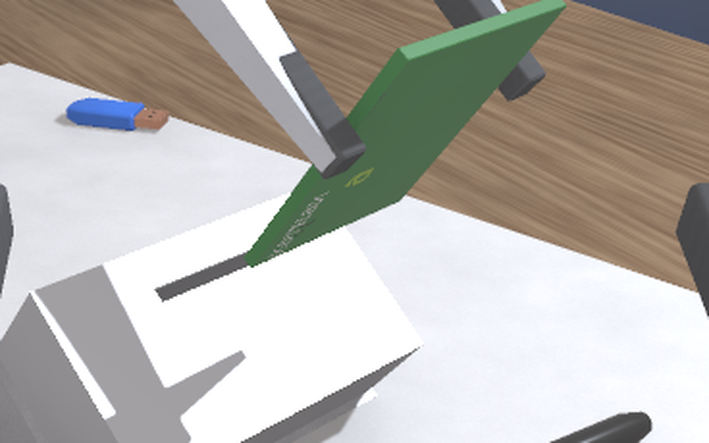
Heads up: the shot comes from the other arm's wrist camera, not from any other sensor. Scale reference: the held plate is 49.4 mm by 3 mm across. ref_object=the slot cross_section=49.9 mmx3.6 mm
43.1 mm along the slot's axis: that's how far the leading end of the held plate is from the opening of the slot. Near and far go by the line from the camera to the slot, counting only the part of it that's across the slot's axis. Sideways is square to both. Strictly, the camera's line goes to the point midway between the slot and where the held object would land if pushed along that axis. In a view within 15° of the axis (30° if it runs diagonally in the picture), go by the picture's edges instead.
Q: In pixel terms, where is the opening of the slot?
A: [234, 263]

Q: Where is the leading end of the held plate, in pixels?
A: [325, 228]

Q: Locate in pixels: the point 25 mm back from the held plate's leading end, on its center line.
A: [378, 162]

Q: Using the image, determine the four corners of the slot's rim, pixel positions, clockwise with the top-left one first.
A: [155, 289], [300, 230], [307, 240], [162, 301]

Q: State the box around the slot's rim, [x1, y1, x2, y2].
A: [155, 230, 307, 301]

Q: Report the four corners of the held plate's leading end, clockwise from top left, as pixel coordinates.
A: [242, 258], [392, 191], [399, 201], [251, 269]

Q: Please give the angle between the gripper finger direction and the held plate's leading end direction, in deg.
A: 85°

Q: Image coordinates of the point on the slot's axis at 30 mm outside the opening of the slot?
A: [285, 202]

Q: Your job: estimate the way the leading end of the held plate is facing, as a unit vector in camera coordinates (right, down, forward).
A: [-0.39, 0.56, 0.73]

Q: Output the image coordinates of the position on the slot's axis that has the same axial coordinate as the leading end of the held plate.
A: [310, 173]

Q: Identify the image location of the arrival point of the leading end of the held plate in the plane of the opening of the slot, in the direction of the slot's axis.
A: [246, 315]

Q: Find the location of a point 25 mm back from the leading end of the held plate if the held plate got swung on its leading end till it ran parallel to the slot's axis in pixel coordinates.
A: [380, 167]

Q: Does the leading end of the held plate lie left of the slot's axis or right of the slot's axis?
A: Right

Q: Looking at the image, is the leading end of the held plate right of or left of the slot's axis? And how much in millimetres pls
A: Right, 11 mm

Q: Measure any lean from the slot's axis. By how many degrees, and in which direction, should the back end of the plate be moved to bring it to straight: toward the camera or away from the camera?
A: 2°, toward the camera

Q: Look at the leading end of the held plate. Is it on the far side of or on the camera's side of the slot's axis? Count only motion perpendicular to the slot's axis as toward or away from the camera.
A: Camera's side
